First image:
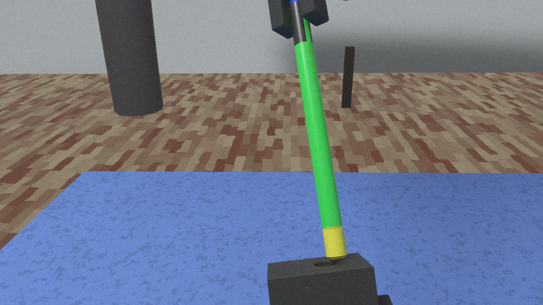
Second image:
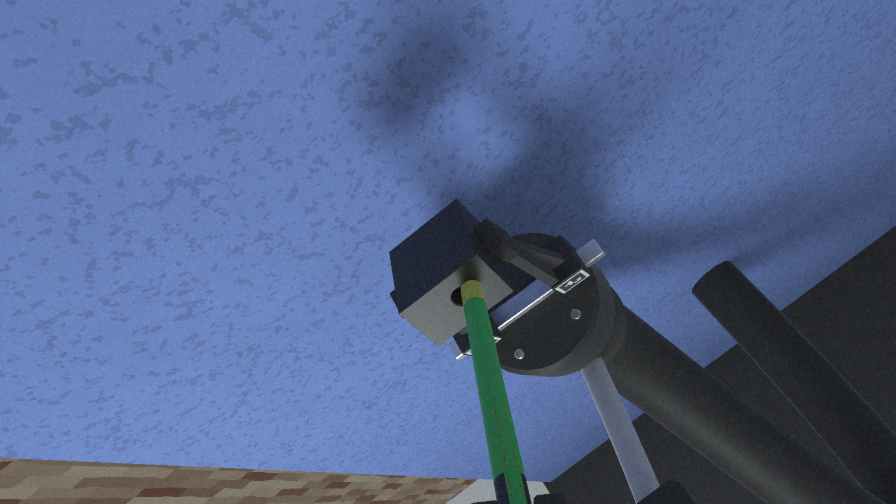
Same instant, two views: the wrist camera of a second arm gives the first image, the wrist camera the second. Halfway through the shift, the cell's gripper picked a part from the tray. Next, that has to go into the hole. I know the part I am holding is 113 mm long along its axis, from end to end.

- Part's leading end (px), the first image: (337, 258)
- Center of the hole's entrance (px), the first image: (325, 263)
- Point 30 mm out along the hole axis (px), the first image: (315, 178)
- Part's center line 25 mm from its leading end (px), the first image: (326, 188)
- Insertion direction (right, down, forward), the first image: [0.11, 0.99, -0.07]
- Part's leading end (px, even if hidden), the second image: (471, 287)
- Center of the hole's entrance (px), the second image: (462, 296)
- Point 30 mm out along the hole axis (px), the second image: (480, 356)
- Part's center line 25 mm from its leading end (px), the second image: (480, 331)
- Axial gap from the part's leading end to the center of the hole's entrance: 1 mm
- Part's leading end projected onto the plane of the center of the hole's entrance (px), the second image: (470, 286)
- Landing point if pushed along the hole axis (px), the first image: (337, 260)
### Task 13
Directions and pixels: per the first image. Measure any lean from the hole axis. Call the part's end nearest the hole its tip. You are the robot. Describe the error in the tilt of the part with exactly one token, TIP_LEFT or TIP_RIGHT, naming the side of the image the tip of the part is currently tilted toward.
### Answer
TIP_RIGHT
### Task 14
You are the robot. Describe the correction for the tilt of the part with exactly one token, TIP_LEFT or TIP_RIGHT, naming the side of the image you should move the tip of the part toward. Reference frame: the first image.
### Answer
TIP_LEFT
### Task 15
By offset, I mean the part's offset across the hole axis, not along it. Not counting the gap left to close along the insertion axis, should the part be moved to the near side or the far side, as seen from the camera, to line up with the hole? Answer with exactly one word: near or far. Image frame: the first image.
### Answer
near
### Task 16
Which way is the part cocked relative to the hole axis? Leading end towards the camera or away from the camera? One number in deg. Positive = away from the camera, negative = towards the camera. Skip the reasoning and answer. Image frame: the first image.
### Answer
-6
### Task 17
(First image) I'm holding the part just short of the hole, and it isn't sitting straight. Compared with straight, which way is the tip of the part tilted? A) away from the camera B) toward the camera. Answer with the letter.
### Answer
B
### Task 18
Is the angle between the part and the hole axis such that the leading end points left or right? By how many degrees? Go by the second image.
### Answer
4 degrees right
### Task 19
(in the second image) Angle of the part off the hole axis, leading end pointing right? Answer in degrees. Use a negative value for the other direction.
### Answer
4
